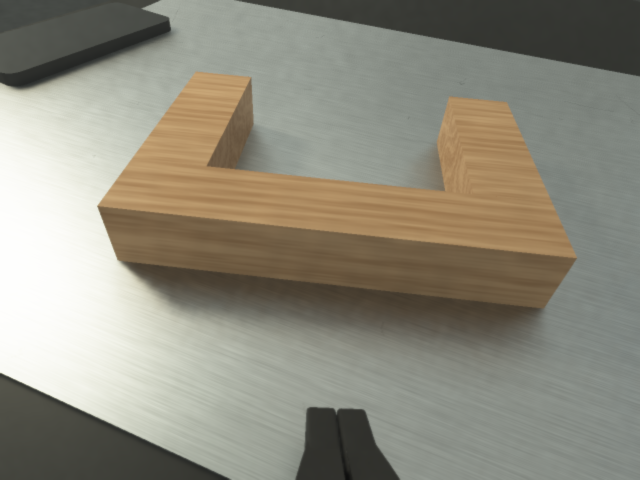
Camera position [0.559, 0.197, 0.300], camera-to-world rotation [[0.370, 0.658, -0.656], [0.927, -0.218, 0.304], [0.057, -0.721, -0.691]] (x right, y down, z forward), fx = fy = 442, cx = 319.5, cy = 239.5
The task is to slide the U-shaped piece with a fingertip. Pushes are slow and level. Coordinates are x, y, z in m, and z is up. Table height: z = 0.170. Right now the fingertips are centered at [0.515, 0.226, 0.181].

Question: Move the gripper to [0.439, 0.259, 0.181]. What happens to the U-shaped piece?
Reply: It slides along with almost no turn.

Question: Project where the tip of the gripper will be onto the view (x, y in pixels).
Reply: [336, 223]

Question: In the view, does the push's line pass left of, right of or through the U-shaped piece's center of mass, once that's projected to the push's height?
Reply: Through it
